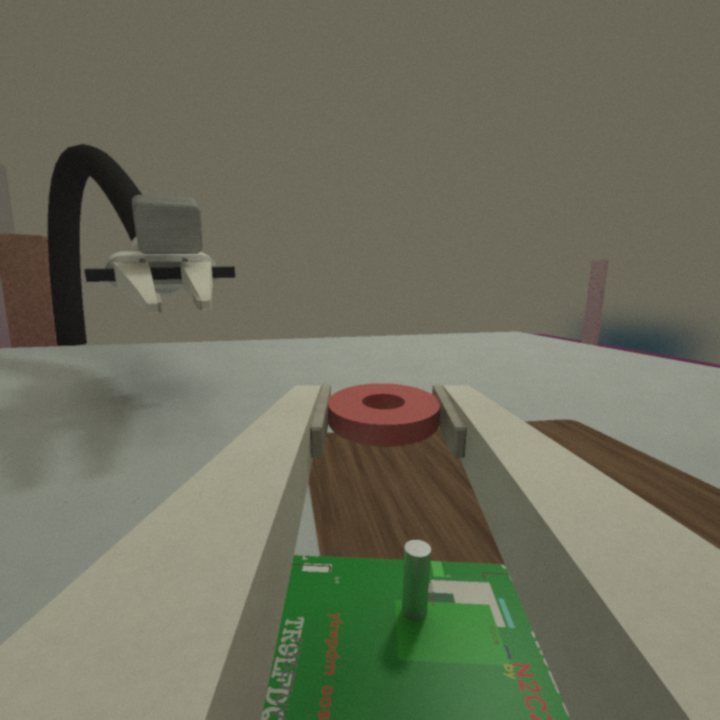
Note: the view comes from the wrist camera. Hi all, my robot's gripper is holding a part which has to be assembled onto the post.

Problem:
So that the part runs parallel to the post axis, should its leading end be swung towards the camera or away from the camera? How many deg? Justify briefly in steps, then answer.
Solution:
Leading end at (383, 421)
10 mm back along its center line: (383, 381)
If it were straight, that would be at (384, 380)
The difference has a component of 0.8 px towards the camera
At about 1.08 px/mm, that's 0.8 / 1.08 = 0.7 mm
Its rear end leans asin(0.7 / 10) = 4° that way, so its leading end points away from the camera
=> 4° towards
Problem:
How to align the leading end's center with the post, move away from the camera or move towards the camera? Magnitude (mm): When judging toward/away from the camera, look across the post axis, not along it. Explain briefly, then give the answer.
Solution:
Leading end at (383, 421), post at (417, 548)
Gap along the axis ≈ 36.7 mm
Pushed straight on, it lands at (378, 557)
Its miss has a component of 12.8 px towards the camera
Scale that way ≈ 2.5 px/mm
Offset = 12.8 / 2.5 = 5.1 mm
=> 5.1 mm away
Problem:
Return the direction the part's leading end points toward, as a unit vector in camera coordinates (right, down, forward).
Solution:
[0.00, 0.96, 0.27]
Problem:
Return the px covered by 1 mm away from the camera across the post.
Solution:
2.4
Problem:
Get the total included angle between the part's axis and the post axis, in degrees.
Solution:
4
